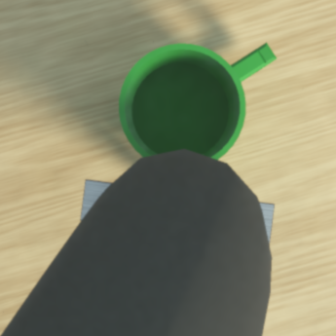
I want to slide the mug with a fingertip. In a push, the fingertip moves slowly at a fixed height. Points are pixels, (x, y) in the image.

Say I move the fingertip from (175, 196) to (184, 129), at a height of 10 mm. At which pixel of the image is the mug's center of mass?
(188, 104)

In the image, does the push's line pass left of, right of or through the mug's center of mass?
Through it

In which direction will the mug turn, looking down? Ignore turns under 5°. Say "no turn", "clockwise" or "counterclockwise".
no turn
